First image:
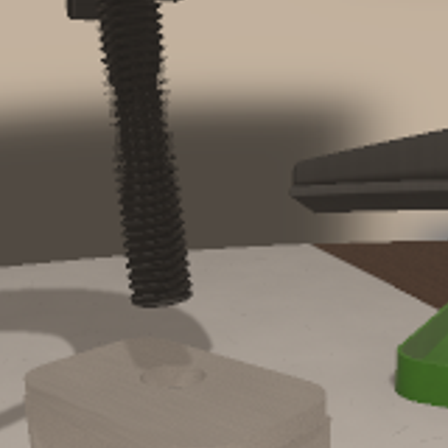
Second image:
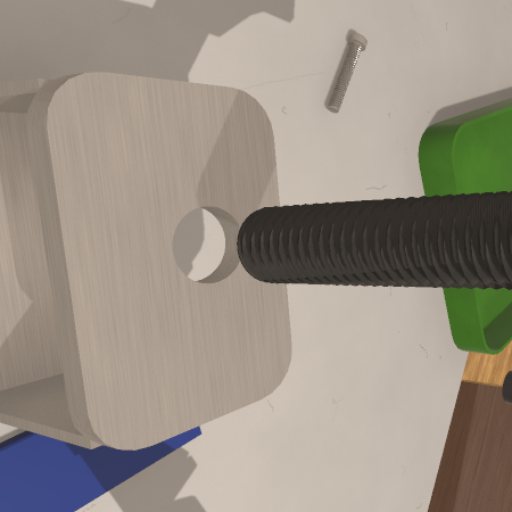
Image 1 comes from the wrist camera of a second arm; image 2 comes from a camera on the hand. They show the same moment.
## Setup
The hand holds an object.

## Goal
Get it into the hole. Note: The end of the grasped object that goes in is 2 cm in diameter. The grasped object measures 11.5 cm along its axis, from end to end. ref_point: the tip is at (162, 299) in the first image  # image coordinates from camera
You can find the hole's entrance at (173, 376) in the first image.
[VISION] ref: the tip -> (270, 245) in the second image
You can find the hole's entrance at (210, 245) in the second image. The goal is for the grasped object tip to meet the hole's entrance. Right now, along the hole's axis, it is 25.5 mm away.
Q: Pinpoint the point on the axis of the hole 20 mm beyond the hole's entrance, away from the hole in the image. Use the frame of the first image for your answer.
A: (170, 315)

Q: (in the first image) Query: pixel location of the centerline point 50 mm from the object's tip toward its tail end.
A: (142, 138)

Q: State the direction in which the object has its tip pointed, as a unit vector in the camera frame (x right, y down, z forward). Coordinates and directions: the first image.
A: [0.09, 0.91, 0.40]

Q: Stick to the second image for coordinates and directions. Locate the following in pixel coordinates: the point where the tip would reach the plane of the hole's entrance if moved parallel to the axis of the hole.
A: (202, 241)

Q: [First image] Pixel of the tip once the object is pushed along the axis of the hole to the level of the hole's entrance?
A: (165, 376)

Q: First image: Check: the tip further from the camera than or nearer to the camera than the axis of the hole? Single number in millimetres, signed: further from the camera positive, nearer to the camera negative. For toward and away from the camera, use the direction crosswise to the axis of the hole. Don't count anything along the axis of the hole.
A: -0.5

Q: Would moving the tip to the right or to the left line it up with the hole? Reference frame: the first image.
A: Right

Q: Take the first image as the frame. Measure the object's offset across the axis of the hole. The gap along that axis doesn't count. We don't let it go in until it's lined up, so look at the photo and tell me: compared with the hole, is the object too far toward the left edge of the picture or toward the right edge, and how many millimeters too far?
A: Toward the left edge, 2.4 mm
